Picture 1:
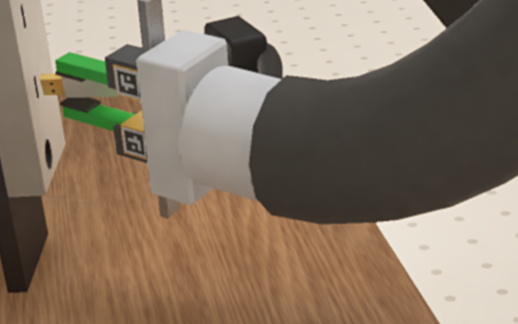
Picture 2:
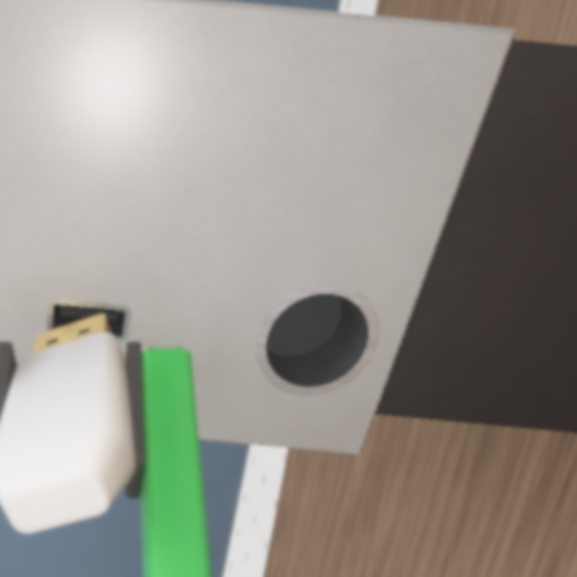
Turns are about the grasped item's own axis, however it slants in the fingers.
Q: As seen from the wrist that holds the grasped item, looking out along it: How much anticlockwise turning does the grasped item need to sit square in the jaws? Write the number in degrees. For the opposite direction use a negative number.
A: -19
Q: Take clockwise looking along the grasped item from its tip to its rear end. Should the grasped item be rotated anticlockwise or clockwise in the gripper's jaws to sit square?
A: Anticlockwise
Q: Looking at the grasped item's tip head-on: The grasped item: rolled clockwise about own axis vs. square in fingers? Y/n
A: Yes
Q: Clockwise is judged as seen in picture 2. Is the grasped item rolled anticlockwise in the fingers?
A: Yes
